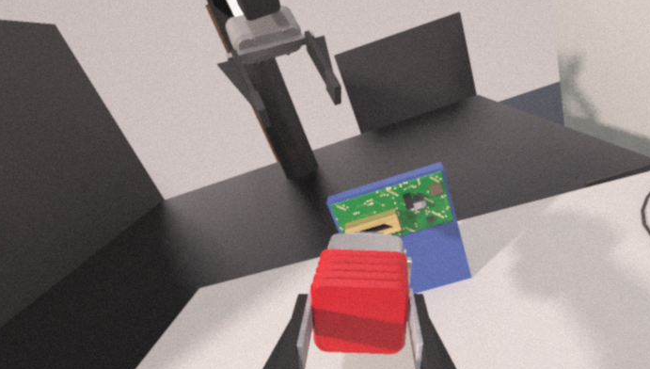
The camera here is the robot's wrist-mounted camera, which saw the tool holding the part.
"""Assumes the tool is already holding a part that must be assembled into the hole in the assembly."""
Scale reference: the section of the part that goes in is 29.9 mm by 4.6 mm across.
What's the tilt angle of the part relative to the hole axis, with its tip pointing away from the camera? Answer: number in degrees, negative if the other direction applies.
-1
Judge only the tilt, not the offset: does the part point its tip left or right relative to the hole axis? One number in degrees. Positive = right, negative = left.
2
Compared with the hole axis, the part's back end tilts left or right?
left
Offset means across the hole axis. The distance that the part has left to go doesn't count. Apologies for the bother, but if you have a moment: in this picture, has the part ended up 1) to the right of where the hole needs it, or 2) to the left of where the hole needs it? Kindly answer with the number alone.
2
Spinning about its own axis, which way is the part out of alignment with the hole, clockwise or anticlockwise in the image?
It's out clockwise.
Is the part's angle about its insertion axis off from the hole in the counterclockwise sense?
No.
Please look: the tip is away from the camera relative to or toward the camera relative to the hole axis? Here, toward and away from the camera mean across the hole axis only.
toward
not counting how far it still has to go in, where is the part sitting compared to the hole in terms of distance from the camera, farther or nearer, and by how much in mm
nearer, 11.5 mm
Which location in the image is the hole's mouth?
(373, 229)
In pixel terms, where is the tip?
(369, 234)
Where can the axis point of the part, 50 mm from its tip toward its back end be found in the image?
(363, 279)
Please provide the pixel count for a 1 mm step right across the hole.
1.4
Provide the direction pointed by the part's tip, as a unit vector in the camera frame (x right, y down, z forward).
[0.00, -0.45, 0.90]
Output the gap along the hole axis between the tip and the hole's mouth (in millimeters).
30.3 mm
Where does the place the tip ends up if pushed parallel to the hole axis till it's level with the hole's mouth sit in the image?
(369, 215)
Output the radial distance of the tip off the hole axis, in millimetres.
11.9 mm
